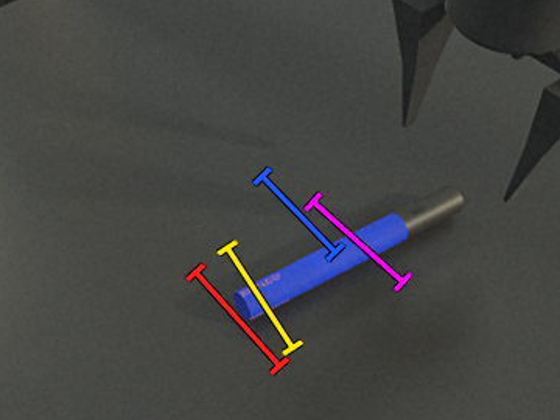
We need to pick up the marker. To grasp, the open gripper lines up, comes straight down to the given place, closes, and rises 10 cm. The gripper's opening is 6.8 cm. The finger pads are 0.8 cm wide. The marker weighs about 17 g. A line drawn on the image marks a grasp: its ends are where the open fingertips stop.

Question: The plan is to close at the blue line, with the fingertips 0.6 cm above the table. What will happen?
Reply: A finger hits the marker on the way in.
